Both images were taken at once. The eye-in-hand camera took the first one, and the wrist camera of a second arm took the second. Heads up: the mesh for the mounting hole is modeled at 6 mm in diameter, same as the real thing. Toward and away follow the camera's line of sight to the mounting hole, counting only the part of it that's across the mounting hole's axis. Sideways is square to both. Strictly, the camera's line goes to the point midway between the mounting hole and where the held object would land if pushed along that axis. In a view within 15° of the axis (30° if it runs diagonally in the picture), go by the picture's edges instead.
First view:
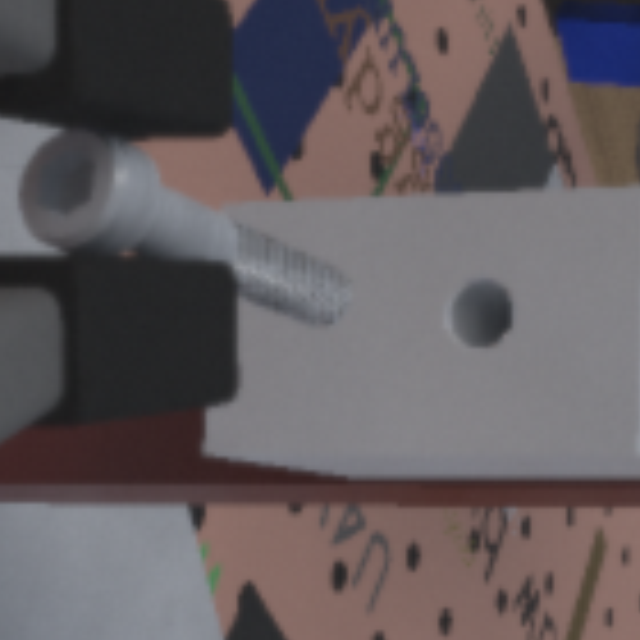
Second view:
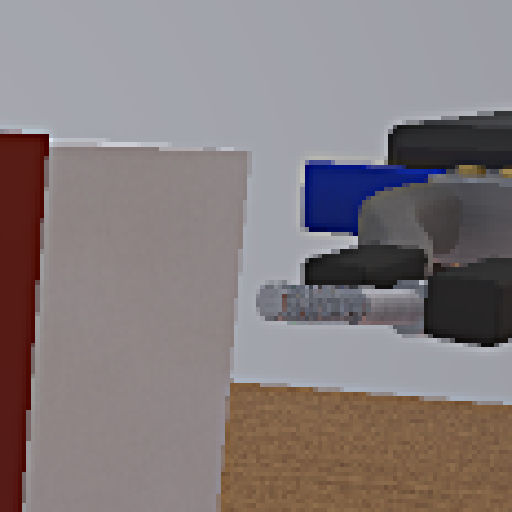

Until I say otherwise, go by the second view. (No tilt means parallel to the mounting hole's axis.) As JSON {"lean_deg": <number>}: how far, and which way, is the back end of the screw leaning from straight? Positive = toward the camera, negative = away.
{"lean_deg": 3}

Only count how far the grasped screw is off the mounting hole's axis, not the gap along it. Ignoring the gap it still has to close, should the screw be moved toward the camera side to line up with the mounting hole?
Yes

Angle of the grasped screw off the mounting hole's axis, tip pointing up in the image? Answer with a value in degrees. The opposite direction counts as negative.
4

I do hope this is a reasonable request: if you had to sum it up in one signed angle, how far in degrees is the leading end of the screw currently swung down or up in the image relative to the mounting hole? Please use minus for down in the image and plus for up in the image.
+4°

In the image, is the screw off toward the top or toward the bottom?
Bottom

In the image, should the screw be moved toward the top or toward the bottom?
Top
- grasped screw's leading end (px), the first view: (324, 298)
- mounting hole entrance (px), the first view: (479, 314)
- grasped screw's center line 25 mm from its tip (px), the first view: (112, 203)
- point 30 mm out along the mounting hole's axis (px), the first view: (313, 242)
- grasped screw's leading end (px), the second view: (269, 301)
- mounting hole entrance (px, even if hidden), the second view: (165, 276)
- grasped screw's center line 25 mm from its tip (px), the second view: (406, 307)
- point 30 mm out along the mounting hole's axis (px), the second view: (338, 270)
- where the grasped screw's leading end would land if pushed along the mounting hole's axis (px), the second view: (149, 307)
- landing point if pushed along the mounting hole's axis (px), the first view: (435, 339)

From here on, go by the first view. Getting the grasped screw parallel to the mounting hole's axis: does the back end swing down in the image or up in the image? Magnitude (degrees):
down, 2°

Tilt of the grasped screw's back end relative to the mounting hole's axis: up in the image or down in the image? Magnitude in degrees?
up, 2°
